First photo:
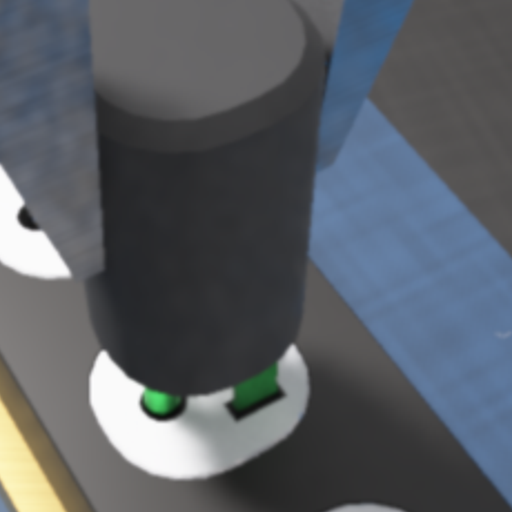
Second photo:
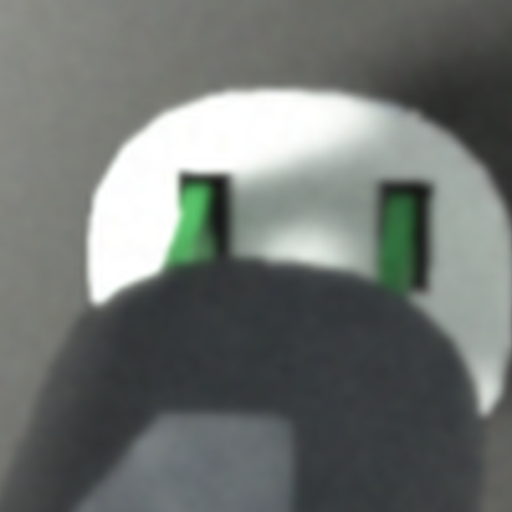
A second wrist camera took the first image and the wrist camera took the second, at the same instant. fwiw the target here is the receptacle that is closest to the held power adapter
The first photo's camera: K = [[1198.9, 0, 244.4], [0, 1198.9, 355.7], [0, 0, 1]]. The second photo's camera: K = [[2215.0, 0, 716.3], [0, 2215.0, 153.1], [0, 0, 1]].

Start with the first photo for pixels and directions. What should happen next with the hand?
It's lined up and straight, so slide it straight in.
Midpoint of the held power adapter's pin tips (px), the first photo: x=199, y=381
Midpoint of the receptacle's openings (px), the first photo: x=199, y=382
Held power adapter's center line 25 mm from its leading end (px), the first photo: x=194, y=270
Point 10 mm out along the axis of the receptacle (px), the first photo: x=198, y=342
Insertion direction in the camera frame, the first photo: [-0.01, 0.55, 0.83]
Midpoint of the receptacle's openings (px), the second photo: x=304, y=300
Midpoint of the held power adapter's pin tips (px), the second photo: x=300, y=302
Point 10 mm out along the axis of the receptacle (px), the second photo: x=285, y=384
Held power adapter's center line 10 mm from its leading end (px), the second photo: x=281, y=385
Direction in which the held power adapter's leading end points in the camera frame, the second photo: [-0.05, -0.45, 0.89]
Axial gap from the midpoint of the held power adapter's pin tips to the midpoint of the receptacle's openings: 0.2 mm
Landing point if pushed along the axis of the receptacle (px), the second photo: x=300, y=300
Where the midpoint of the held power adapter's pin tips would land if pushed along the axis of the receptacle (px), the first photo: x=199, y=381
